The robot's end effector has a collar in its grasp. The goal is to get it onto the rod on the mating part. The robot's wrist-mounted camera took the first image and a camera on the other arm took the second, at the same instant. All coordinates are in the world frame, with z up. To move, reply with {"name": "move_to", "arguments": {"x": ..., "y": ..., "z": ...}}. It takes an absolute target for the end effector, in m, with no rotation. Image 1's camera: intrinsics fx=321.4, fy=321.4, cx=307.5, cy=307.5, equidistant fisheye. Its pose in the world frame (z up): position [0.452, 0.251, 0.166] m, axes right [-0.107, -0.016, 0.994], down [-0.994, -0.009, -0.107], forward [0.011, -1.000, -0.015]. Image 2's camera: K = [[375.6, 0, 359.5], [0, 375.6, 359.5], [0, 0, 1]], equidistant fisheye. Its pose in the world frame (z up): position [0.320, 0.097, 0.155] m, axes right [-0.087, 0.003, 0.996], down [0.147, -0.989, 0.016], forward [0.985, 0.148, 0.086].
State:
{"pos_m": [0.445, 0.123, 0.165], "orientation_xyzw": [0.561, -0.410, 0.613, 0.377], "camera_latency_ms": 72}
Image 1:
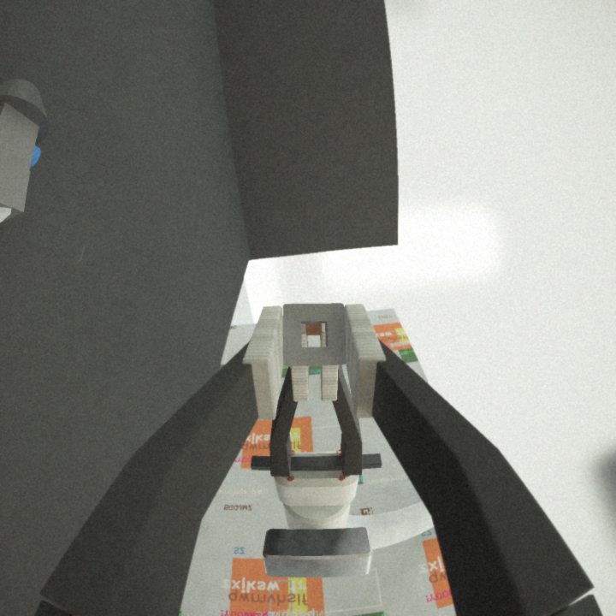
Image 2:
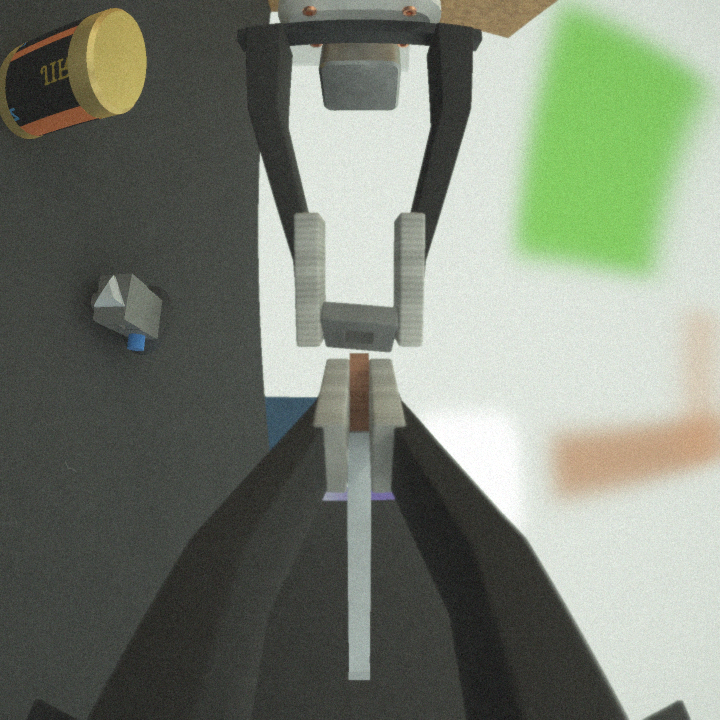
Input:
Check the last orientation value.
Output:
[0.561, -0.410, 0.613, 0.377]
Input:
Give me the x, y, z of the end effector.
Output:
[0.445, 0.123, 0.165]
